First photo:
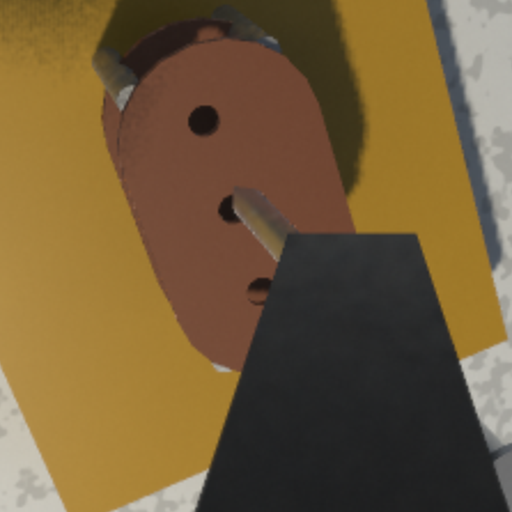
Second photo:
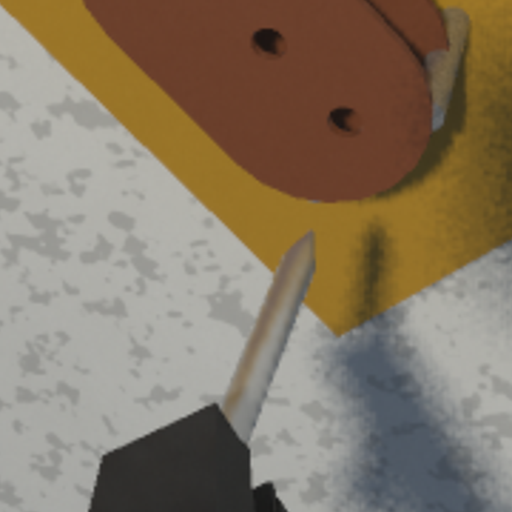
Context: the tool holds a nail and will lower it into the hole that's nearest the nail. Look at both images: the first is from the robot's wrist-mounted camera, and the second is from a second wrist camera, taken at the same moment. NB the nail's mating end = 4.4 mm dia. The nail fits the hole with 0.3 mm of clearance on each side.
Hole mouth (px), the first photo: (204, 121)
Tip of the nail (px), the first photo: (235, 188)
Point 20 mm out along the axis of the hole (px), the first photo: (236, 159)
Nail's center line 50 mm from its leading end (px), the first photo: (375, 342)
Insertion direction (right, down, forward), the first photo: [-0.33, -0.34, 0.88]
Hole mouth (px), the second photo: (345, 122)
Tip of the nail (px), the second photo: (311, 231)
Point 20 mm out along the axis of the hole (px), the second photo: (314, 207)
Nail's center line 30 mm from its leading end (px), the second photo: (243, 400)
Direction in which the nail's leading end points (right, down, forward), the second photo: [0.32, -0.54, 0.78]
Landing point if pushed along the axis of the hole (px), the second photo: (354, 109)
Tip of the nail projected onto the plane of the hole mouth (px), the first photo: (190, 131)

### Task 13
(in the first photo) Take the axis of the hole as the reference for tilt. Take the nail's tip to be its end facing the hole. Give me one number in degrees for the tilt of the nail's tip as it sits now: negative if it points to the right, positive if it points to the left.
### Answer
+2°

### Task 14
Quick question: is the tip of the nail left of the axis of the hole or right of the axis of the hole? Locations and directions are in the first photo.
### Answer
Left

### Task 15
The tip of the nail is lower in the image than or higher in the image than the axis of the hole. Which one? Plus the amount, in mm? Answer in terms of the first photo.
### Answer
Lower, 1.4 mm

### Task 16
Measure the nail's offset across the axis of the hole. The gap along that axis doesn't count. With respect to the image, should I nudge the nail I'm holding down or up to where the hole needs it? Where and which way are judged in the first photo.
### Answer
up

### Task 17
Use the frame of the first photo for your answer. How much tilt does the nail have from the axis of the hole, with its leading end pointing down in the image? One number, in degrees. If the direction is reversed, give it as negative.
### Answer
0

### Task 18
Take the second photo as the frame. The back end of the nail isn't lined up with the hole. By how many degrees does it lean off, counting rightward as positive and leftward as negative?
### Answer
-2°
